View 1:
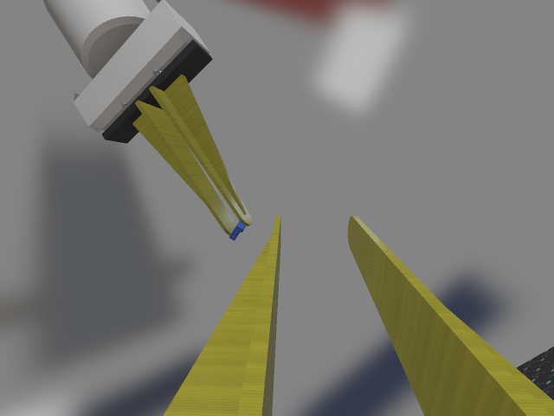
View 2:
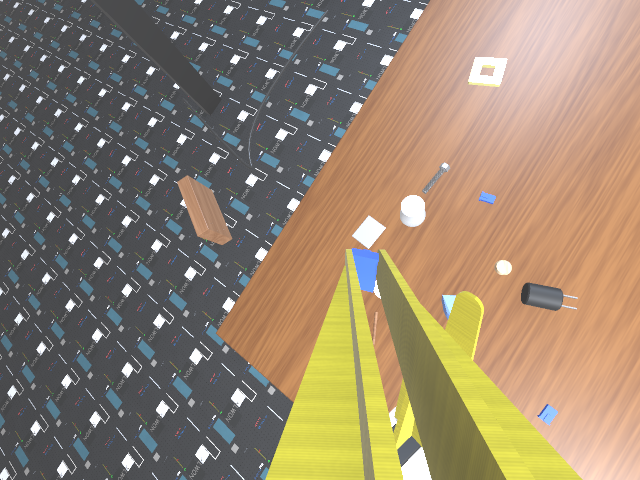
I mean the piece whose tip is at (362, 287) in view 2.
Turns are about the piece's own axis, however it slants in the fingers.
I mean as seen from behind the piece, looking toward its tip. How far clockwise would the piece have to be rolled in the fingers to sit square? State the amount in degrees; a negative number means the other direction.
-20
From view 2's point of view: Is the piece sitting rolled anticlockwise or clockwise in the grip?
Clockwise
